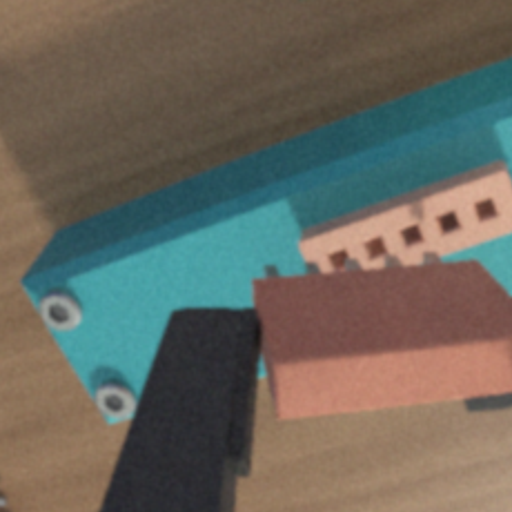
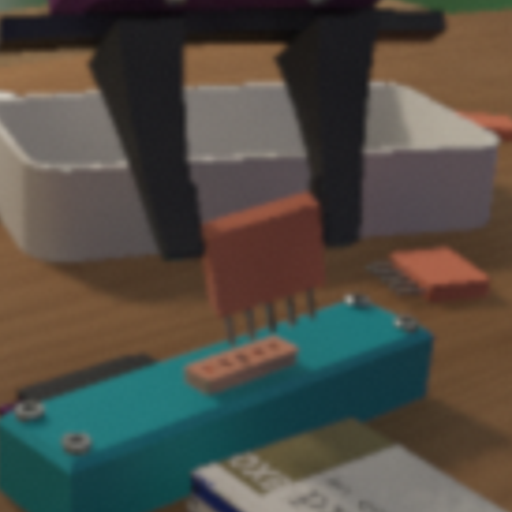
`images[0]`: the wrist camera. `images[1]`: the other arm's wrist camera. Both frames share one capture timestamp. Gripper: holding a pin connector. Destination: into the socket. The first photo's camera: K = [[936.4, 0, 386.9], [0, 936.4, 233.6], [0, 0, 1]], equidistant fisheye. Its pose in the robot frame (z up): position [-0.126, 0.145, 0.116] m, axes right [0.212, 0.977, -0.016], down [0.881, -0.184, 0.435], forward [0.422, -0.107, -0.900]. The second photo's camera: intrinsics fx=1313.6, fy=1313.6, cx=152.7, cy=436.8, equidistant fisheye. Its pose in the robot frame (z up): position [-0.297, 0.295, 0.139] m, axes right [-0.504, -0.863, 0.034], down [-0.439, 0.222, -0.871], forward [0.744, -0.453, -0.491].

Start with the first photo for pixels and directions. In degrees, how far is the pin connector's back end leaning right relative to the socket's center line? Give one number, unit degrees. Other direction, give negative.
+13
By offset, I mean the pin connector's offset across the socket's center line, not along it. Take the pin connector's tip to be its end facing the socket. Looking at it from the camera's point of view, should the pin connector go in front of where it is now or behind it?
front
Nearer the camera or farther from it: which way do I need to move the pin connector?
Nearer the camera.
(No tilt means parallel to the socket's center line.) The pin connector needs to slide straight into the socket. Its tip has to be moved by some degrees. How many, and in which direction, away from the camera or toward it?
8 degrees, toward the camera.
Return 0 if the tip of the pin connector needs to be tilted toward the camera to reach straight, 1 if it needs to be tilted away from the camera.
0
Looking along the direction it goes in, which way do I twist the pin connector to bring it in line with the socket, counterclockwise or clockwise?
Twist it 22° counterclockwise.
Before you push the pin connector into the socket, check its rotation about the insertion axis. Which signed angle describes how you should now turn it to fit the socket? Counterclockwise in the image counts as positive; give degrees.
+22°
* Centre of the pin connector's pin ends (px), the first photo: (350, 263)
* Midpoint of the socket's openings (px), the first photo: (411, 235)
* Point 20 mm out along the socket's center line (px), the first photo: (412, 314)
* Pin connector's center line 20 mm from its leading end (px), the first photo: (386, 326)
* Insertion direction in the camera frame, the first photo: [0.02, -0.44, 0.90]
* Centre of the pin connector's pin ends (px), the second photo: (272, 330)
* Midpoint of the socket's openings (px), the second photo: (242, 357)
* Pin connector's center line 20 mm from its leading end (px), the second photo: (263, 259)
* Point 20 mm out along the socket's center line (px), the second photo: (248, 277)
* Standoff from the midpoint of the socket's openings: 5 mm
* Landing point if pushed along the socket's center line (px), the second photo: (271, 351)
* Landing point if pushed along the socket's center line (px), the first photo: (352, 244)
